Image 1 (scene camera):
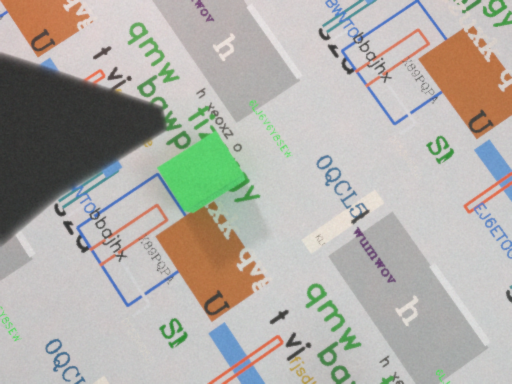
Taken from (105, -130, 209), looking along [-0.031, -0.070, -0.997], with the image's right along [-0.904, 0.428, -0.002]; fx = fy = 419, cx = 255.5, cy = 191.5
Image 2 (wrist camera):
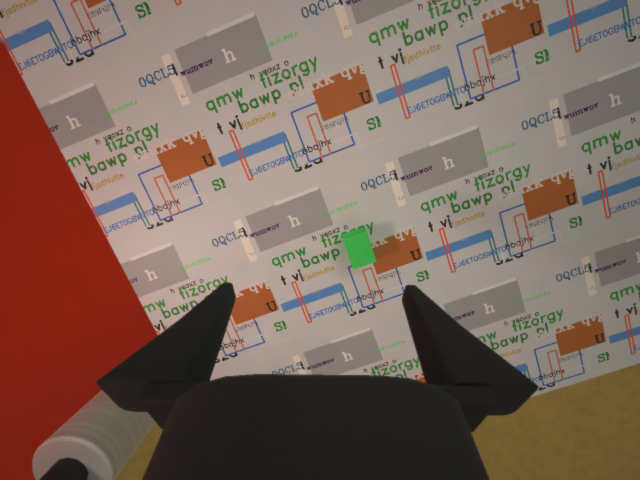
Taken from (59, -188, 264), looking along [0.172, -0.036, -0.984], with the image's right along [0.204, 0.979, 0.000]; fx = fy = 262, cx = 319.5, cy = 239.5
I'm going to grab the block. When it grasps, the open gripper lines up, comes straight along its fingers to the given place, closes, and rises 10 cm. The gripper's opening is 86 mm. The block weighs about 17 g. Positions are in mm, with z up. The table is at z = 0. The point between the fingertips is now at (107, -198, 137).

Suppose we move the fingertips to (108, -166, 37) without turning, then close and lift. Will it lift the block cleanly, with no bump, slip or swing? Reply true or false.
false

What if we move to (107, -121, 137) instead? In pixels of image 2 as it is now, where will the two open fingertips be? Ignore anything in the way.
(384, 260) and (556, 262)

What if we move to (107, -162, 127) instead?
(304, 270) and (463, 272)
